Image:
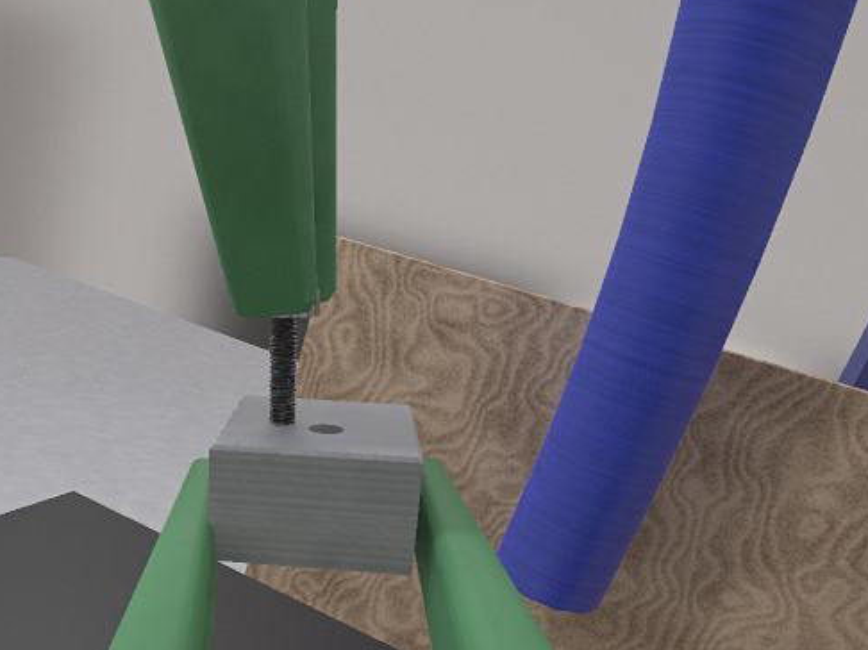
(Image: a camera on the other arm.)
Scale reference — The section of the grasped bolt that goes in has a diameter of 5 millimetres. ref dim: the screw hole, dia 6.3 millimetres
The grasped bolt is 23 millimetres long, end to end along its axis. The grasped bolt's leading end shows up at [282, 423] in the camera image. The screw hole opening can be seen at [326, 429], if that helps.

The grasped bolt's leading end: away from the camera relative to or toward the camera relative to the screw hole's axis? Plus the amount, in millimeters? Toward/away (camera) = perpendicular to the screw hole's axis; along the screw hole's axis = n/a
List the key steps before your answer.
Leading end at [282, 423], screw hole at [326, 429]
Gap along the axis ≈ 0.2 mm
Pushed straight in, it lands at [282, 424]
Its miss has a component of 2.6 px away from the camera
Scale that way ≈ 1.48 px/mm
Offset = 2.6 / 1.48 = 1.8 mm
Answer: away, 1.8 mm
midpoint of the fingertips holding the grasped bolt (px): [289, 309]
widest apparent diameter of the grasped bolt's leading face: 27 px
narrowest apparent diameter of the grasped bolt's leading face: 6 px
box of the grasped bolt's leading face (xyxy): [268, 420, 296, 426]
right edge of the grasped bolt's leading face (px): [296, 423]
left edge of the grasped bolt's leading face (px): [268, 422]
